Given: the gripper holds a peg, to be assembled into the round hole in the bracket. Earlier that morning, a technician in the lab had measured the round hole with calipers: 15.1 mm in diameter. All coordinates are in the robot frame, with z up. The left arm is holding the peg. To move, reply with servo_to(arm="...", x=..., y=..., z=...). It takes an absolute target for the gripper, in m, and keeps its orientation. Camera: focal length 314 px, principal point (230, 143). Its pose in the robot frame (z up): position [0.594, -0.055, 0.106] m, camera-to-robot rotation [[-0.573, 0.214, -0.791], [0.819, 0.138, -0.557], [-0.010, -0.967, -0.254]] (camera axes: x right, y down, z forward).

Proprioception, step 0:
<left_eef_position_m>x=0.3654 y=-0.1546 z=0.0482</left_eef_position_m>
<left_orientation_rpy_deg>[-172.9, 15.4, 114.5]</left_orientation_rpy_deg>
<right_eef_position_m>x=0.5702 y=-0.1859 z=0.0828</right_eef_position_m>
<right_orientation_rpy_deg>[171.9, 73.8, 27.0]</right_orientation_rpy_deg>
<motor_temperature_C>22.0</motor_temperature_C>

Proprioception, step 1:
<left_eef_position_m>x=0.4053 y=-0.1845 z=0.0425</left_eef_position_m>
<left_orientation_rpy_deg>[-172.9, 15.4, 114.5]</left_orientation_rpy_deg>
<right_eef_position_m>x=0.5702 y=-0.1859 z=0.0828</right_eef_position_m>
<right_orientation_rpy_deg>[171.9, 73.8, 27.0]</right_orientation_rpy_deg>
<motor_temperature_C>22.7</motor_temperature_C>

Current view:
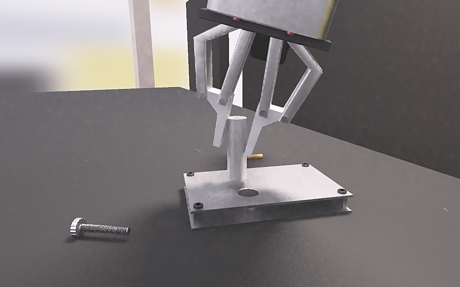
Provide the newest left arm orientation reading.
[-172.9, 15.4, 114.5]
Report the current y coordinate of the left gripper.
-0.1845
